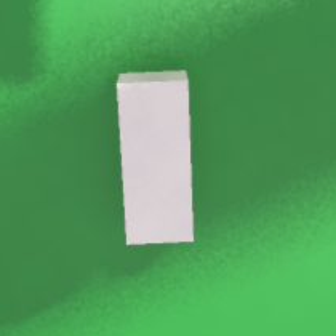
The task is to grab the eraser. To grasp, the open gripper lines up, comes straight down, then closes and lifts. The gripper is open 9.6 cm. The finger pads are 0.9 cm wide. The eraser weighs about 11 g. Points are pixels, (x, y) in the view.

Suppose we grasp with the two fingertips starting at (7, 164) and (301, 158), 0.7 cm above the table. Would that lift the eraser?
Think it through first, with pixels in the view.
Way in: clear.
The fingers overlap it by 0.4 cm from their tips.
Width at the pads: 2.1 cm
Once gripped, the pads press on it head-on.
Weight: about 11 g
Center of mass: (156, 156), 0.1 cm horizontally from the middle of where it's gripped
The pads can hold that.
Answer: Yes
